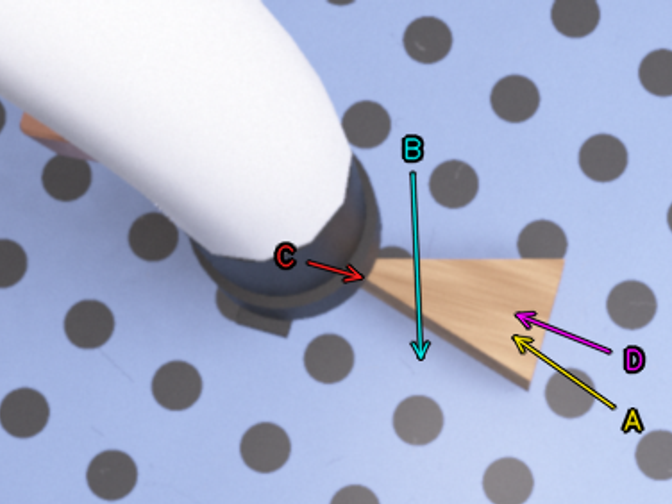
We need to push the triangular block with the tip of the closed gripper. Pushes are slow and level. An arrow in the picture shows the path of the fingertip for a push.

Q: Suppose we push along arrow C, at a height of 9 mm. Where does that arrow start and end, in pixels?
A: From (308, 262) to (360, 277)

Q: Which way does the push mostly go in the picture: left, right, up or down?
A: right

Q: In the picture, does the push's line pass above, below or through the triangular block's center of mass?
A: Through it

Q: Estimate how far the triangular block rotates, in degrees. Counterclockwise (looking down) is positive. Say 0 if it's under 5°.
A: 0
